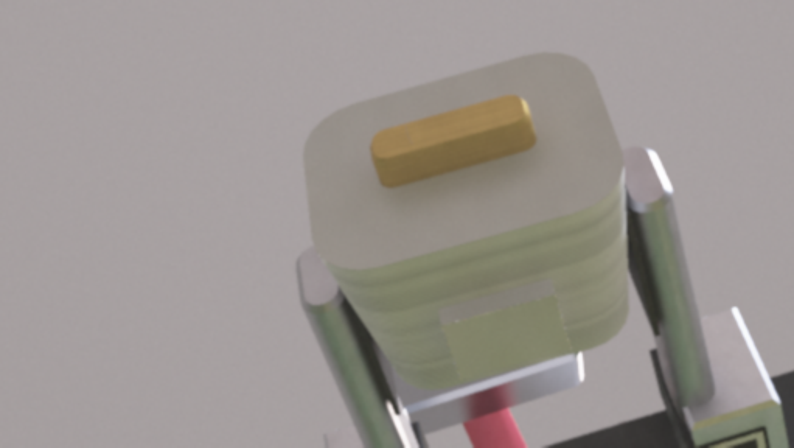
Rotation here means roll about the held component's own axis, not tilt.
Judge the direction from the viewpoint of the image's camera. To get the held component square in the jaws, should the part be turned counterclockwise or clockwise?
Counterclockwise
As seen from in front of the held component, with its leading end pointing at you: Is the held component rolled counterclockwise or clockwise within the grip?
Clockwise
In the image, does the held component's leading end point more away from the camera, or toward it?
Toward
